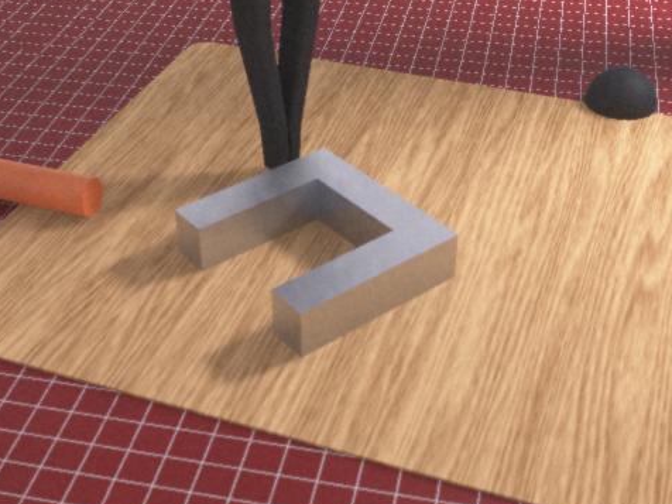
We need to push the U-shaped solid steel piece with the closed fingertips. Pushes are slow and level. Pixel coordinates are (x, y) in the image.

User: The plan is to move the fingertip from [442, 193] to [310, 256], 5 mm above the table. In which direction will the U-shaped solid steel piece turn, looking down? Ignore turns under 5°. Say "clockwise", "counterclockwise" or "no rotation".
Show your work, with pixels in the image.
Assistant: In the image, it goes mostly left.
The center of mass is at [327, 236]. Projected to the push's height, it's at [327, 248].
The push's line passes through the center of mass.
Pushing left, through the center of mass, slides it with almost no turn.
Answer: no rotation
